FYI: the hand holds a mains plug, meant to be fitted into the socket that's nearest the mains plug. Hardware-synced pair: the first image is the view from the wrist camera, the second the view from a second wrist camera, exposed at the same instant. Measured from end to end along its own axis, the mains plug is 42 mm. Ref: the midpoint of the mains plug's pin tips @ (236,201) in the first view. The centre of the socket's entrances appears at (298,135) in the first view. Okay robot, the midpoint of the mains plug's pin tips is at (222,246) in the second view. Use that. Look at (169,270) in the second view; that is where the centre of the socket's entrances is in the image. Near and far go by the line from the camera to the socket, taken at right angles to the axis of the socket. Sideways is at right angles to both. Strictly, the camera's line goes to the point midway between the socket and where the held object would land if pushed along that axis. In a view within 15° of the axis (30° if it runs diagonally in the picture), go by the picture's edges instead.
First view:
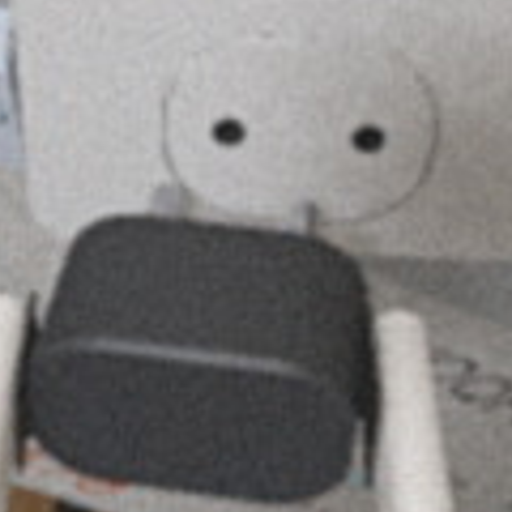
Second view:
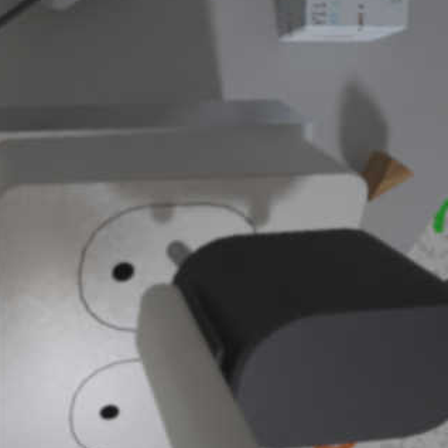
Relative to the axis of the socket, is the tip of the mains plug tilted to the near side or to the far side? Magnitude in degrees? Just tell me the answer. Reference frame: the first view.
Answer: near side, 2°
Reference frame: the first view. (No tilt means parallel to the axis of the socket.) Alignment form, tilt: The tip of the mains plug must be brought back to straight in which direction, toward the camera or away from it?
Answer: The tip must be brought back 2° away from the camera.
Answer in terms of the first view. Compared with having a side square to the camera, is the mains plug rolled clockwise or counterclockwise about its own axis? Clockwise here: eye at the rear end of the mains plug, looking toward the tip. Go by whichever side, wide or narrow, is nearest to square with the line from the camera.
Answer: counterclockwise
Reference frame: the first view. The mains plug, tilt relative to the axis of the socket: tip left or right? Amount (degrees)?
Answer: right, 5°
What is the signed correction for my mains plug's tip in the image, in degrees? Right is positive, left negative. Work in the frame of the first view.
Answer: -5°
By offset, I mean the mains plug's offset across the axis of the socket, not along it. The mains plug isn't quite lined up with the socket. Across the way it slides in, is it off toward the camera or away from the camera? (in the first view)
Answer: away
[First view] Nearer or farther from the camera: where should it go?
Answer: nearer
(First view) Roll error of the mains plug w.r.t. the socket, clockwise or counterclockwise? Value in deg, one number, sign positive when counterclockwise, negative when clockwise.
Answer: -1
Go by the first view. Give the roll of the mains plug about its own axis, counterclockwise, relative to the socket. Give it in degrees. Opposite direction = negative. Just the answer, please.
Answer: -1
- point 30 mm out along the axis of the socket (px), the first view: (294,277)
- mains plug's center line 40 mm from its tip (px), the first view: (188,416)
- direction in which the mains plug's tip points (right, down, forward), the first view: [0.15, -0.65, 0.75]
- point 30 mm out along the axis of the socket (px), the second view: (224,360)
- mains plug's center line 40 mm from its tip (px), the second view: (354,371)
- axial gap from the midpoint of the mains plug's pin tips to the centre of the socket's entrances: 5.0 mm
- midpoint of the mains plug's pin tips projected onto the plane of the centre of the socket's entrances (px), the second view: (213,234)
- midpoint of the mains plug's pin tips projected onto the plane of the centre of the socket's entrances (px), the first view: (238,180)
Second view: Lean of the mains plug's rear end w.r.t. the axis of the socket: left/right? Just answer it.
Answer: right
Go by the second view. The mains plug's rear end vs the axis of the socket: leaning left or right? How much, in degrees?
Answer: right, 5°
